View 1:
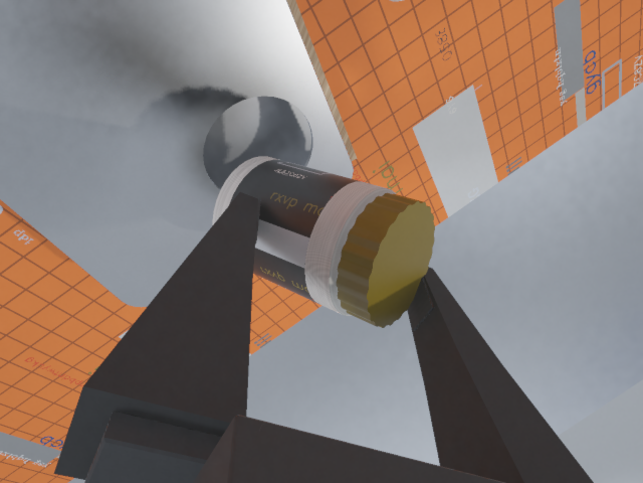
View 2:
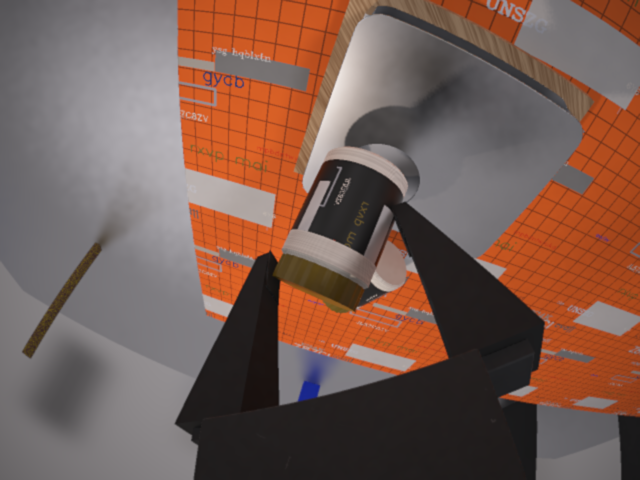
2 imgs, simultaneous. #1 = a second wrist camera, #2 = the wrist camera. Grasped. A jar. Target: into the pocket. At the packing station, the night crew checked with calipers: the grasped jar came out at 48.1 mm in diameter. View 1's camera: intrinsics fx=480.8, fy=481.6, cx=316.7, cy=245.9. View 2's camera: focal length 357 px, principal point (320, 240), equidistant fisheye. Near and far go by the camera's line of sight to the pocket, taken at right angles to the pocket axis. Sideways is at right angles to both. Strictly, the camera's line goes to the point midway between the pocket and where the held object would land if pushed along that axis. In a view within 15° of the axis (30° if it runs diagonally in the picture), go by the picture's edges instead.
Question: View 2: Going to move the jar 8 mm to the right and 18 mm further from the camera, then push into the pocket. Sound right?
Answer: No. Swing the jar's tail end 9° to the right and 29° nearer to the camera, pivoting on its leading end. Then make that move, and slide it straight in.
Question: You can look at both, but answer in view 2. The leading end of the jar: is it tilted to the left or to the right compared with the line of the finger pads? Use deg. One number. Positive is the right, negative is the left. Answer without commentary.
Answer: 40
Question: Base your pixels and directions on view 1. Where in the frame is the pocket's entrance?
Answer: (260, 151)
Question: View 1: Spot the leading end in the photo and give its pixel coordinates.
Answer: (253, 211)
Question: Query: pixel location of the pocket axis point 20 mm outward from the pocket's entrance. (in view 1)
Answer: (274, 174)
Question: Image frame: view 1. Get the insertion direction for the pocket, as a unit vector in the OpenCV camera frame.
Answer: [-0.38, -0.60, 0.70]
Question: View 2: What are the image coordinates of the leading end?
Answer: (367, 170)
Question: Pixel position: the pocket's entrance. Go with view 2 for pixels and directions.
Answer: (379, 178)
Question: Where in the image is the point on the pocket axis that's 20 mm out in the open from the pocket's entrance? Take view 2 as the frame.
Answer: (375, 198)
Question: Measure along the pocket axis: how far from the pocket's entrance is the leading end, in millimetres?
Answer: 19 mm
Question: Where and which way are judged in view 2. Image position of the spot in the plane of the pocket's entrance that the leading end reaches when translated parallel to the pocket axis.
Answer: (372, 152)
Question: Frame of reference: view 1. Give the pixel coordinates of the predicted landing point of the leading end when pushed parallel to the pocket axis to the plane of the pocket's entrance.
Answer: (241, 188)
